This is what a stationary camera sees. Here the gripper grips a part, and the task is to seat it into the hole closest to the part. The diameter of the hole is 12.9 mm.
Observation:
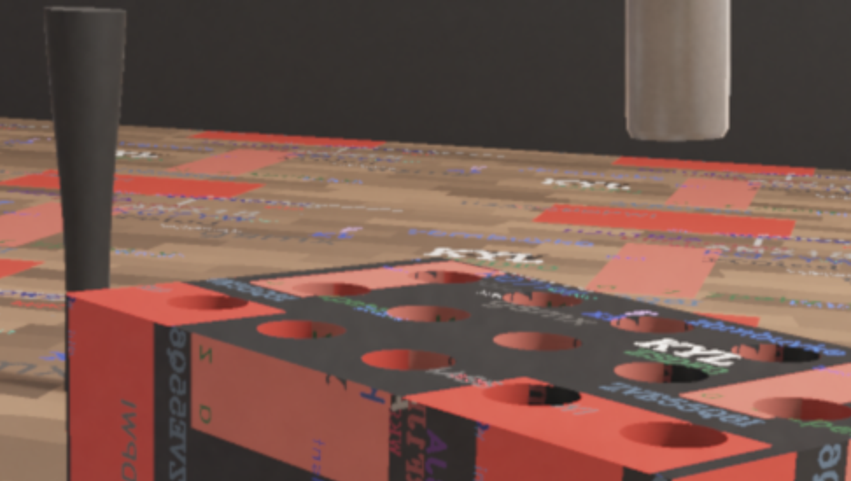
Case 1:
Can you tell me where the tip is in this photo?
(677, 136)
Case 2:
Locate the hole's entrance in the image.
(673, 434)
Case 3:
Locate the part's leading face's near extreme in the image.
(676, 140)
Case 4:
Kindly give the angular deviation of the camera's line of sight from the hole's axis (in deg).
76°
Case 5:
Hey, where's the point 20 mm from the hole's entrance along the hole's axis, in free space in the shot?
(684, 268)
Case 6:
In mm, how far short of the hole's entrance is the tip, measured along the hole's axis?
35.3 mm
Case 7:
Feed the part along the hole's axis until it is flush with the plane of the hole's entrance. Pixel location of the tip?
(657, 438)
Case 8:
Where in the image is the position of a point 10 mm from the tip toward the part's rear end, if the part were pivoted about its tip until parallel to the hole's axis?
(683, 46)
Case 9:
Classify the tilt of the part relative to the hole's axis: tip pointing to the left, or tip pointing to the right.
right
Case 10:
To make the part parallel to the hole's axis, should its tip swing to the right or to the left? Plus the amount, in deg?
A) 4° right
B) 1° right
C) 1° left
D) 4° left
D
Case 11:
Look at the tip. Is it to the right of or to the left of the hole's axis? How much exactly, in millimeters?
left, 1.8 mm
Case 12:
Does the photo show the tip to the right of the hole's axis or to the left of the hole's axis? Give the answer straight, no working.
left
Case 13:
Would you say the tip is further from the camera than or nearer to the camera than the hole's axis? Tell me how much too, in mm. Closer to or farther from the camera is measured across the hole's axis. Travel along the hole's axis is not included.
nearer, 2.3 mm
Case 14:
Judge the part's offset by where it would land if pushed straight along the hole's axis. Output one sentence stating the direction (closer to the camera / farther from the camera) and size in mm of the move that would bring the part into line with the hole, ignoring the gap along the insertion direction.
Move it 2.3 mm farther from the camera.
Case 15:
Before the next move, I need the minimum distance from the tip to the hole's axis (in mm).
3.0 mm
